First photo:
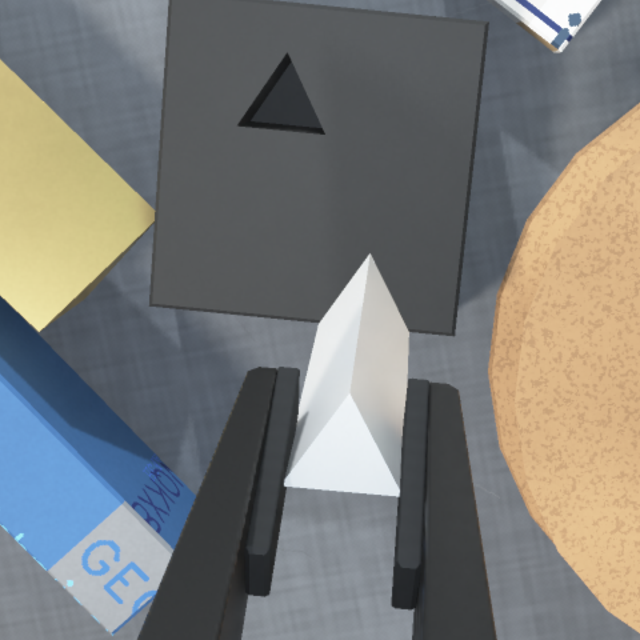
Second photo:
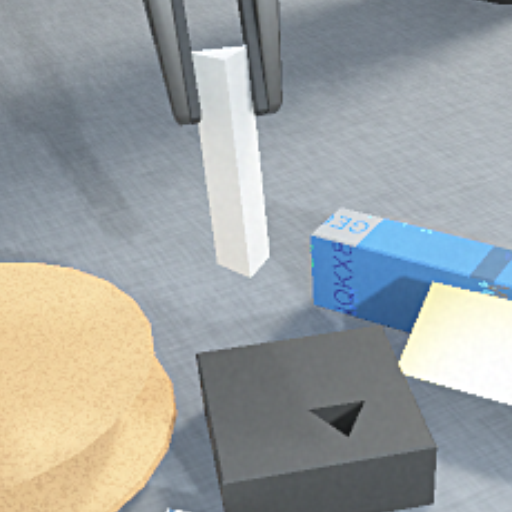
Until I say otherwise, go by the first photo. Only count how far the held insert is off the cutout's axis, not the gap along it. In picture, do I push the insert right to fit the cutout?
No
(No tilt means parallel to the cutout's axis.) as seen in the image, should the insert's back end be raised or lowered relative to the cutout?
it should be raised.
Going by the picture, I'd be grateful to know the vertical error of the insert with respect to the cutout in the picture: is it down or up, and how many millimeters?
Down, 26.3 mm
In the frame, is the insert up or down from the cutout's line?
It's down from the line in the frame.
